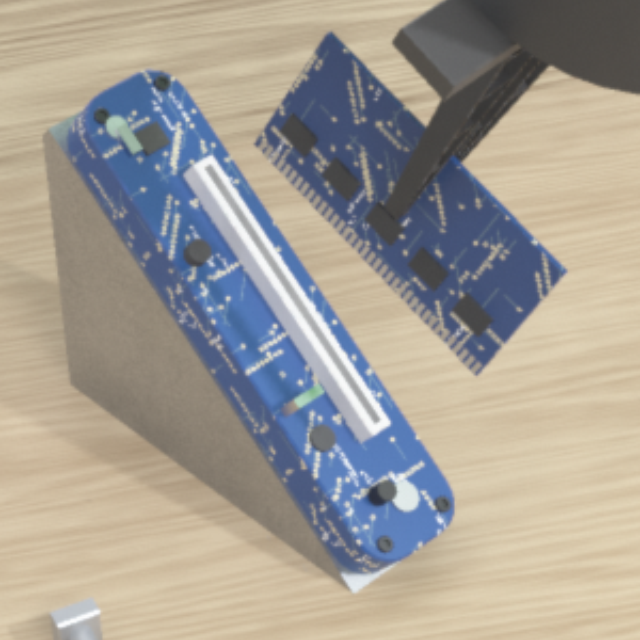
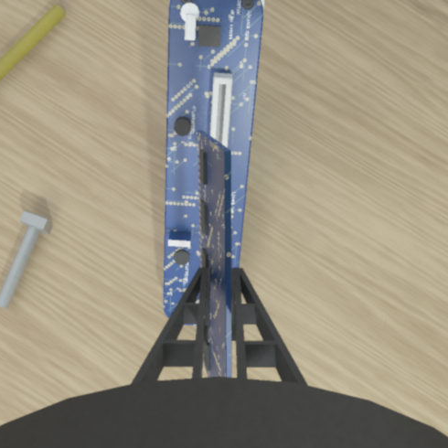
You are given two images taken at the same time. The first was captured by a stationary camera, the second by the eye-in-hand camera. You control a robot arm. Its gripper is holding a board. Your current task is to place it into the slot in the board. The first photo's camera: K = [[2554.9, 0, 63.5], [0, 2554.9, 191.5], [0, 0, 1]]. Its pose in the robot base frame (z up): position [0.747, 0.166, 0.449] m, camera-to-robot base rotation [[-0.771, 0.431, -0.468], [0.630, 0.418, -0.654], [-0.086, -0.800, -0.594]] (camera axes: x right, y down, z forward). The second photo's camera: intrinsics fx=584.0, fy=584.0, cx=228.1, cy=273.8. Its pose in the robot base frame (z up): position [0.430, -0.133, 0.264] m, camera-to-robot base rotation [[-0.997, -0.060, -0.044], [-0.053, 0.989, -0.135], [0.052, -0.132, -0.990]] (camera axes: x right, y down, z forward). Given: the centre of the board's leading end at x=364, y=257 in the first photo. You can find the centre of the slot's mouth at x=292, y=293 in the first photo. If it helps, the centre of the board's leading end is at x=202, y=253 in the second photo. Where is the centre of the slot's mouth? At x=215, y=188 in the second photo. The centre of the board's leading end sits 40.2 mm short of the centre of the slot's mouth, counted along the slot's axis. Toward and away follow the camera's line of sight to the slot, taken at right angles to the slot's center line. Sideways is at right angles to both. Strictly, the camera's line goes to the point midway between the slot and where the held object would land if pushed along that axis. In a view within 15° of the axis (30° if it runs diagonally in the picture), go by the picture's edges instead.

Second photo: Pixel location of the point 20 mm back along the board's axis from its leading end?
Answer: x=213, y=275
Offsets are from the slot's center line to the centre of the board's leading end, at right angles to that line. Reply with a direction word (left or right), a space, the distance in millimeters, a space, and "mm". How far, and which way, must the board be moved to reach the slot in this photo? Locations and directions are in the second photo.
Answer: right 3.3 mm
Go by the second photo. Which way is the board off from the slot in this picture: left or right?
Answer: left
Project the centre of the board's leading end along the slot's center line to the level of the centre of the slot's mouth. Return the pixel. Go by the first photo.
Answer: x=291, y=313
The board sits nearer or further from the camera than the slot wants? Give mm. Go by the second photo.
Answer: Further, 4.1 mm.
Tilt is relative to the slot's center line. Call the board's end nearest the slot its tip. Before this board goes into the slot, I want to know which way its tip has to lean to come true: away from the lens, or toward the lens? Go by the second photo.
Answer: Toward the lens
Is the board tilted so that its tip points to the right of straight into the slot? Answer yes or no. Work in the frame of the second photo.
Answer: no
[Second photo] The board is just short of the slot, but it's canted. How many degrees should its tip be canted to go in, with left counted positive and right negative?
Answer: -10°
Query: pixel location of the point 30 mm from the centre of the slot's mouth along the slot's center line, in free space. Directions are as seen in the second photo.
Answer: x=214, y=226
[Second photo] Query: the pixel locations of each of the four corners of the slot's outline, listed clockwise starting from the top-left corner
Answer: x=218, y=86, x=226, y=86, x=212, y=274, x=206, y=274
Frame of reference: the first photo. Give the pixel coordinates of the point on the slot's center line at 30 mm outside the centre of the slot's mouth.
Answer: x=345, y=251
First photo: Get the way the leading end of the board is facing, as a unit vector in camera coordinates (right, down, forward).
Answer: [-0.34, 0.59, 0.73]
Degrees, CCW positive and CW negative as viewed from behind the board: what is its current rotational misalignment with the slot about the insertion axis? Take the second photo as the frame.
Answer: 3°
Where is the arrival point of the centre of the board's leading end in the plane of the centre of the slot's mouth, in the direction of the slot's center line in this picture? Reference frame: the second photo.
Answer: x=206, y=198
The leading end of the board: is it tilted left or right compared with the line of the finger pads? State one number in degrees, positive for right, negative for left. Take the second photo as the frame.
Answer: -11
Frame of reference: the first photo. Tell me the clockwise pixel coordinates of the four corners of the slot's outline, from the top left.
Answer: x=205, y=170, x=212, y=166, x=380, y=417, x=372, y=422
